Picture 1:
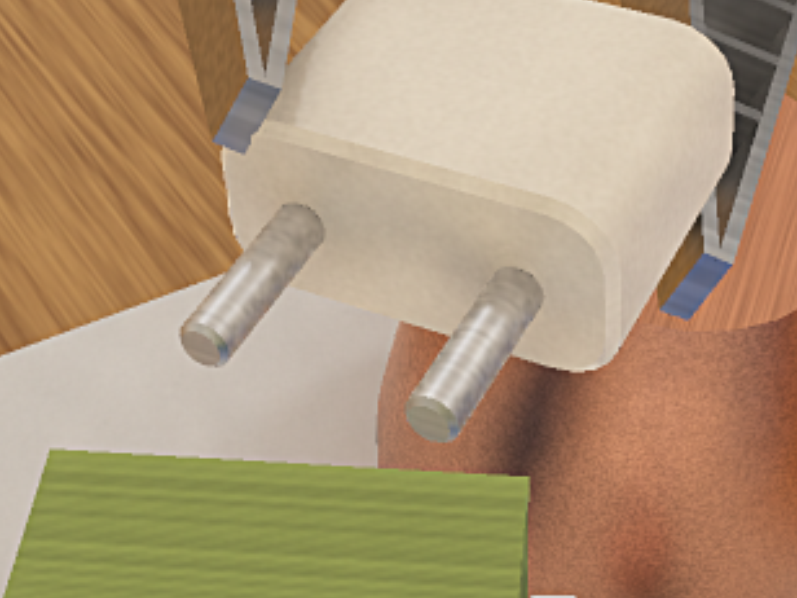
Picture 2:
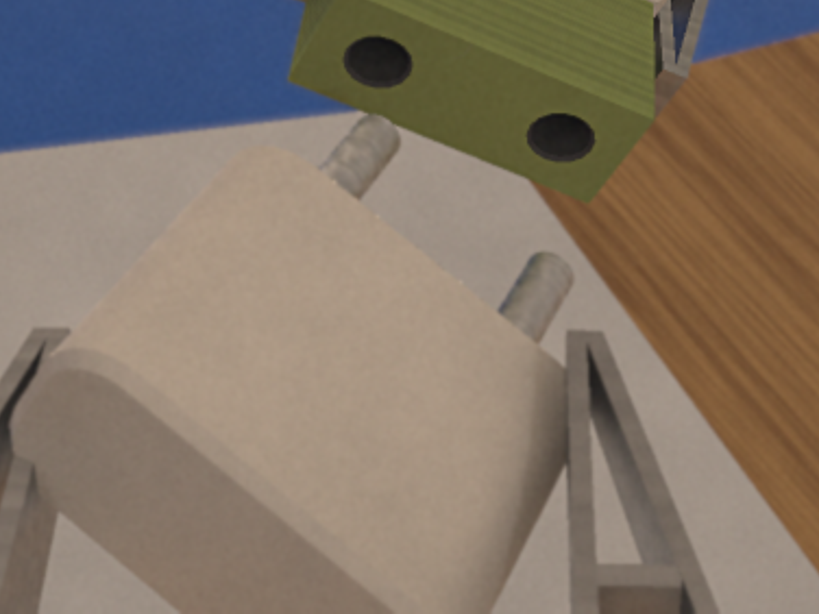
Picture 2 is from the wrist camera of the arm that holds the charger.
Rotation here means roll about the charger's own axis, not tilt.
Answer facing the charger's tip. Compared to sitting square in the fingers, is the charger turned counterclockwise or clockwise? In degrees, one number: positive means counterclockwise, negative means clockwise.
+31.5

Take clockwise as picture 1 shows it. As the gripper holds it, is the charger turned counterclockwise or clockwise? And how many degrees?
Counterclockwise, 31.5 degrees
